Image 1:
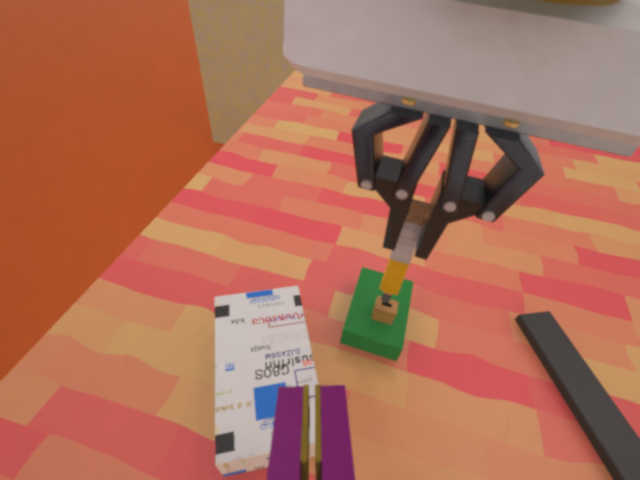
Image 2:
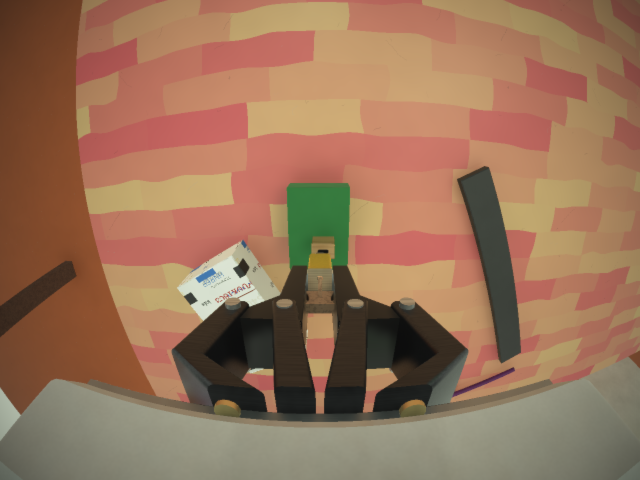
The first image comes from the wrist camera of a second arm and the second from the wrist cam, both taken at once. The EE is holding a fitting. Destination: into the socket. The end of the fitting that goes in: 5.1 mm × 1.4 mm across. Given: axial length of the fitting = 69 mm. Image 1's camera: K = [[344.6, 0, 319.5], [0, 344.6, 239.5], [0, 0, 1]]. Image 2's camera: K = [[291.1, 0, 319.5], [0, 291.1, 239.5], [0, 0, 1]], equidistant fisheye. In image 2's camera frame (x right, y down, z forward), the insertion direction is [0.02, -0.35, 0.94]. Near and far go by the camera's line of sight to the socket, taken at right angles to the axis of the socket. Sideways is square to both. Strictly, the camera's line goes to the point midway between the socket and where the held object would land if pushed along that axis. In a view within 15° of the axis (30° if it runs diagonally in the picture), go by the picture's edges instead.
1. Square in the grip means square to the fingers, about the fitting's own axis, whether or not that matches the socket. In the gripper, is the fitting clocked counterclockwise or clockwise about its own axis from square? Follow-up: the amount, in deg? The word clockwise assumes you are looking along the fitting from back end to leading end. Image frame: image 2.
Unclear from this view: probably between 7.0 degrees clockwise and 22.0 degrees counterclockwise. A closer look or another angle would help.
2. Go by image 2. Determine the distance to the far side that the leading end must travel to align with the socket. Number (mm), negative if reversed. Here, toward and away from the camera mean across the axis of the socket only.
0
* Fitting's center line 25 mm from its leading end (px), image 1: [395, 270]
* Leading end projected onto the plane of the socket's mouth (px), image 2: [320, 251]
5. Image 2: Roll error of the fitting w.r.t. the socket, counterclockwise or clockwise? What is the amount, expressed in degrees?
Can't tell exactly from this view: probably between 11.0 degrees clockwise and 17.0 degrees counterclockwise. I'd look again from closer, or from another side.
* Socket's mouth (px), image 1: [386, 304]
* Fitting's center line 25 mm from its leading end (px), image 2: [320, 267]
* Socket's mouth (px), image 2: [323, 251]
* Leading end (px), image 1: [384, 301]
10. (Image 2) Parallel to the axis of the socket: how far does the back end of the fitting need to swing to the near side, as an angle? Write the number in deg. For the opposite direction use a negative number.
-8.0
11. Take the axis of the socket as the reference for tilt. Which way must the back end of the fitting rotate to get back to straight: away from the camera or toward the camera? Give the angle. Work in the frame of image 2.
Away from the camera, 8.0°
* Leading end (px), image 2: [320, 253]
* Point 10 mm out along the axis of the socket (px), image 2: [323, 258]
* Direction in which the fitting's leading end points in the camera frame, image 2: [0.00, -0.22, 0.98]
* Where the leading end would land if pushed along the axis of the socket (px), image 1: [383, 303]
